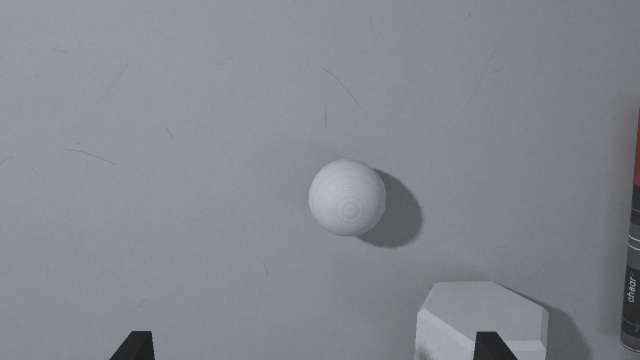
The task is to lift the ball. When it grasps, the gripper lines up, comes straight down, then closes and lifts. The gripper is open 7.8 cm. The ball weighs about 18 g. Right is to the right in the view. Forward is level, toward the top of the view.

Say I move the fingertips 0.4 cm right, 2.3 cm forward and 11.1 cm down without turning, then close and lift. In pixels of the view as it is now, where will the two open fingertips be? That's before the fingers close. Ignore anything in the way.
(243, 159) and (403, 160)

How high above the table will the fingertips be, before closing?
1.8 cm

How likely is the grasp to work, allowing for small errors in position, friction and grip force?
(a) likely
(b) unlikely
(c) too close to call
b
